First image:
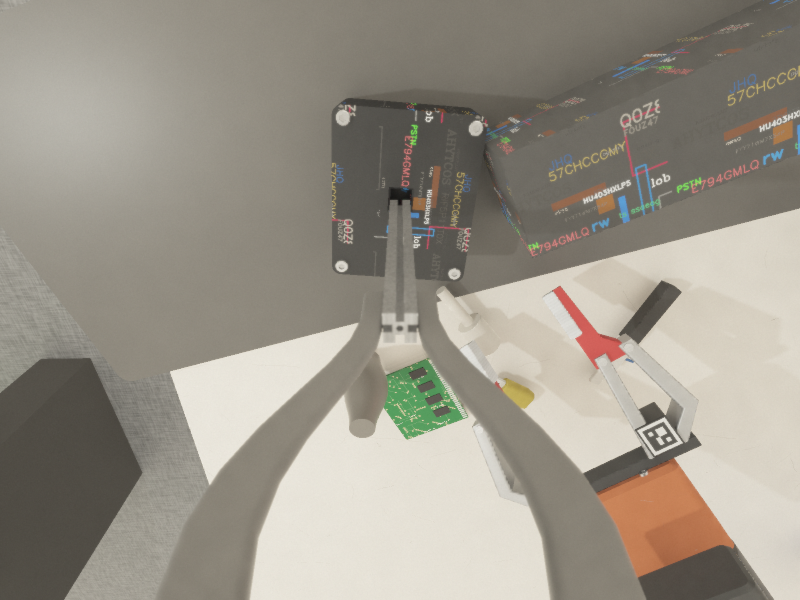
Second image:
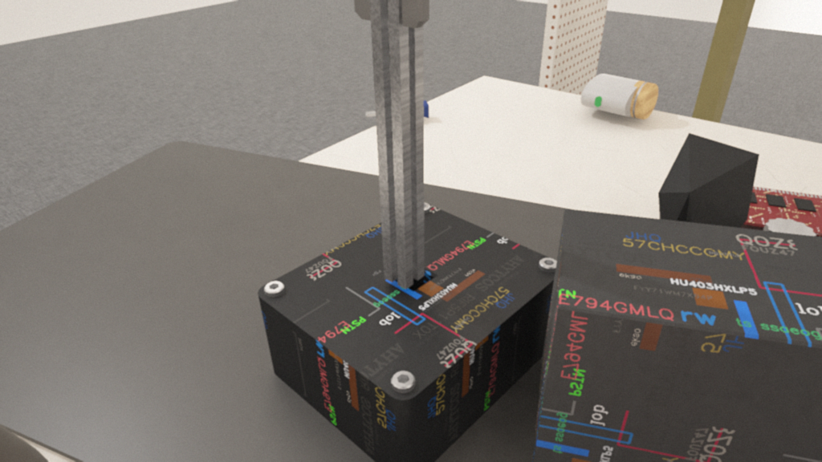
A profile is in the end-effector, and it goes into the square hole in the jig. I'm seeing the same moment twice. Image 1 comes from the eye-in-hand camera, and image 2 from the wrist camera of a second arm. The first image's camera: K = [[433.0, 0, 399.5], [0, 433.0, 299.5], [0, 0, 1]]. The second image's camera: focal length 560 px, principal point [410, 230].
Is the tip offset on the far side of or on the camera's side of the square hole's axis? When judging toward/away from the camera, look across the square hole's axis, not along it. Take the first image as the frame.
far side

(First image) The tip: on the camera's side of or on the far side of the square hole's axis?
far side

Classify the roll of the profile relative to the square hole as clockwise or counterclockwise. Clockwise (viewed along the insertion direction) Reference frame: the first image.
counterclockwise

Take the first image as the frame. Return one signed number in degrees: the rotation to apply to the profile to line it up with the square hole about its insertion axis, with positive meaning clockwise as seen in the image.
4
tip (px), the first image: [399, 209]
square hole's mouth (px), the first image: [400, 200]
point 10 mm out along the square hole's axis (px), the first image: [400, 206]
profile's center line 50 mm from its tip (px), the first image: [399, 247]
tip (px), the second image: [404, 276]
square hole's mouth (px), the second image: [412, 275]
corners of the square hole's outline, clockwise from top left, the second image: [391, 276], [412, 263], [434, 275], [413, 289]
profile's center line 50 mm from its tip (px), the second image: [400, 144]
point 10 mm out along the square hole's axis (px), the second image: [412, 252]
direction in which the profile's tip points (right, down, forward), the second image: [0.02, 0.85, 0.53]
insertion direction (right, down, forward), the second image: [0.02, 0.85, 0.53]
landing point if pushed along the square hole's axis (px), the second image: [404, 281]
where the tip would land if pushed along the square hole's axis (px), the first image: [399, 208]
